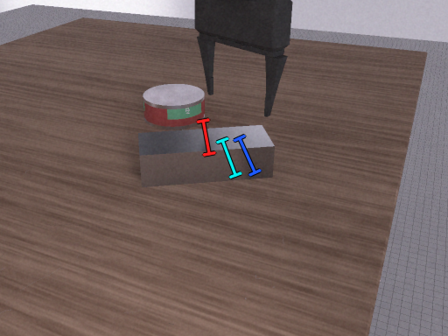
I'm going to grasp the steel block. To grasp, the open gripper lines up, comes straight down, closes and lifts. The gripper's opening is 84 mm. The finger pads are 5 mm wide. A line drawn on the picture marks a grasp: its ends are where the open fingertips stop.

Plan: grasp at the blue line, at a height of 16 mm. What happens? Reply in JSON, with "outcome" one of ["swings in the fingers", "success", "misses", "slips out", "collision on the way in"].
{"outcome": "swings in the fingers"}
